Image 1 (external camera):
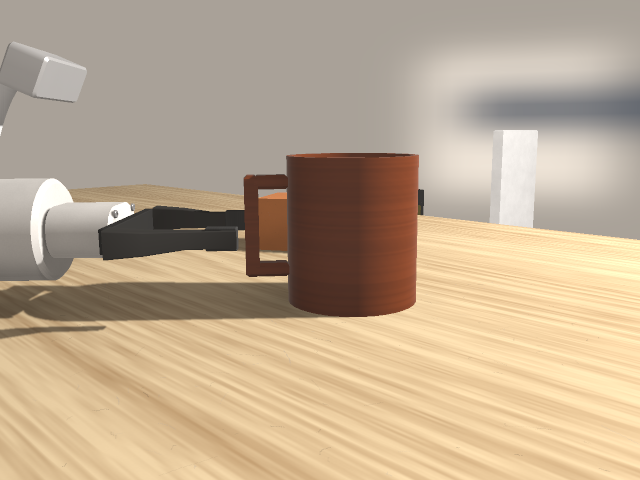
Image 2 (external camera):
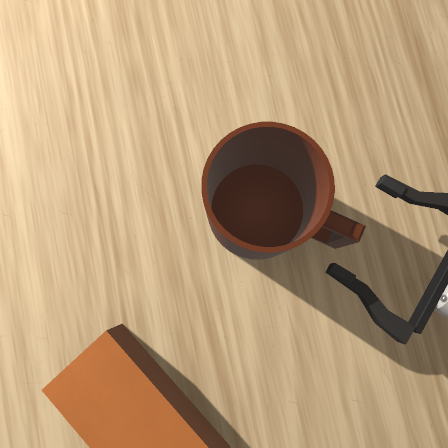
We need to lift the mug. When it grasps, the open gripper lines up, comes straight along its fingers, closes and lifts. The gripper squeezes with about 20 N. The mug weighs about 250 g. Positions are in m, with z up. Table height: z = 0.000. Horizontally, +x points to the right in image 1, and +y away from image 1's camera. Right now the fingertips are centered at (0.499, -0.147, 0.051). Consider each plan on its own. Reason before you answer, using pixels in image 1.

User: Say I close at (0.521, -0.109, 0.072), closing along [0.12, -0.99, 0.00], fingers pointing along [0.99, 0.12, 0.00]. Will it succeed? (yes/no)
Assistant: Open fingertips: (279, 185) and (286, 194)
Their height above the table: 0.072 m
Way in: clear.
The fingers overlap it by 0.026 m from their tips.
Width at the pads: 0.016 m
Once gripped, the pads press on it head-on.
Weight: about 250 g
Center of mass: (343, 239)
The pads can hold that.
Answer: yes

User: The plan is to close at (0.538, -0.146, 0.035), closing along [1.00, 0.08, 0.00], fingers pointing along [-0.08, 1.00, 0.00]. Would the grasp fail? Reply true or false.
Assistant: Open fingertips: (252, 254) and (359, 252)
Their height above the table: 0.035 m
Way in: a finger hits the mug at (366, 251).
Answer: true

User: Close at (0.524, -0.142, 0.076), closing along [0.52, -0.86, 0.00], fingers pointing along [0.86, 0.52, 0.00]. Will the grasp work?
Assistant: Open fingertips: (261, 184) and (312, 192)
Their height above the table: 0.076 m
Way in: clear.
The fingers overlap it by 0.021 m from their tips.
Width at the pads: 0.016 m
Once gripped, the pads press on it head-on.
Weight: about 250 g
Center of mass: (343, 239)
The pads can hold that.
Answer: Yes
